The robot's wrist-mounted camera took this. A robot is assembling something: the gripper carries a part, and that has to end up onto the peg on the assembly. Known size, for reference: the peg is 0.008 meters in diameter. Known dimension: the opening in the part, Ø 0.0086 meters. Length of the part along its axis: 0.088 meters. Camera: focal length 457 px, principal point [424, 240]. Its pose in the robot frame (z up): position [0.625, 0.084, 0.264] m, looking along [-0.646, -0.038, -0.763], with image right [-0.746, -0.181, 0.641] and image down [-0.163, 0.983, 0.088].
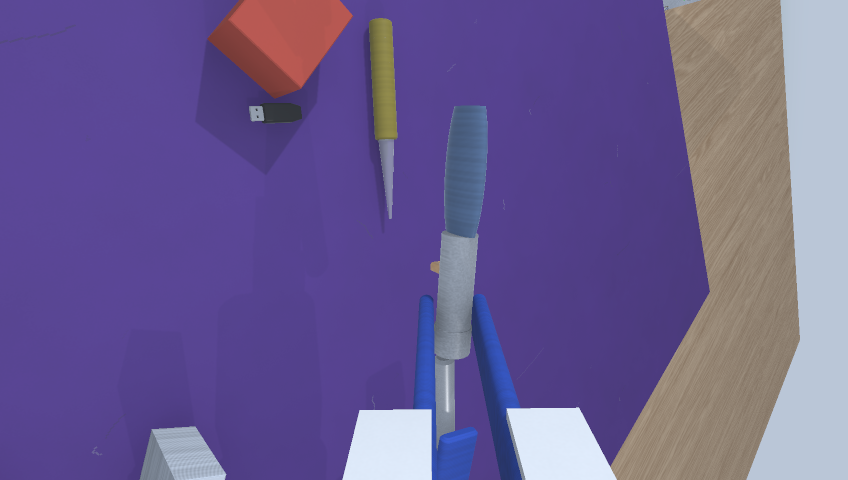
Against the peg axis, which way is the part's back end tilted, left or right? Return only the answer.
Right

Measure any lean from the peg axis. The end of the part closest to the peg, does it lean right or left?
It leans left.

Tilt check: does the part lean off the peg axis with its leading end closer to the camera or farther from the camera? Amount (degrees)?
Closer, 5°

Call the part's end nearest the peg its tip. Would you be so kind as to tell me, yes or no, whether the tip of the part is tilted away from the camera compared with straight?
No

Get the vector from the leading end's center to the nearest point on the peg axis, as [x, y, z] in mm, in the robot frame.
[1.5, 0.2, -2.5]

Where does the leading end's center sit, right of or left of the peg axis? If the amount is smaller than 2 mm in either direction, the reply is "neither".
Right

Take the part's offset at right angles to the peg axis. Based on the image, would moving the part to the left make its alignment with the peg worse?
No

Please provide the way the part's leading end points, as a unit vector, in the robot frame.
[-0.26, 0.96, -0.12]

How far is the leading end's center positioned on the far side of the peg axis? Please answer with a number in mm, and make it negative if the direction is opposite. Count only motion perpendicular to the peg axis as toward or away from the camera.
-1

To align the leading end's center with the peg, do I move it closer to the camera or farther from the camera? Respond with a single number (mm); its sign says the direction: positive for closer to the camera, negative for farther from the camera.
-1

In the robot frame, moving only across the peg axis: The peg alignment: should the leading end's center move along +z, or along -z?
-z

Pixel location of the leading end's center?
[451, 350]

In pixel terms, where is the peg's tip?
[443, 356]

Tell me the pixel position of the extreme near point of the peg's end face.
[443, 360]

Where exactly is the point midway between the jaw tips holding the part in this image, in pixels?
[452, 315]

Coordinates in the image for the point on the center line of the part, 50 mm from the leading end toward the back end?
[461, 218]

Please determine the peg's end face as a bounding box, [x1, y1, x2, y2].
[436, 352, 451, 360]

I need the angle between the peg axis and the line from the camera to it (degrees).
58°

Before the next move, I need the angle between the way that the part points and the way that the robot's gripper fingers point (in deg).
91°

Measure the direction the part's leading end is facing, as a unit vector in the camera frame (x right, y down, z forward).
[-0.06, 0.97, 0.23]

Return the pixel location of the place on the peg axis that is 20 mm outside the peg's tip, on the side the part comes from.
[443, 308]

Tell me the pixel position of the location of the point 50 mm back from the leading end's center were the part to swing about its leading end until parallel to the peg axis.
[450, 221]

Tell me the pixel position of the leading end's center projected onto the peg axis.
[443, 349]

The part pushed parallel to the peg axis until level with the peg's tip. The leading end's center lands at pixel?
[451, 357]
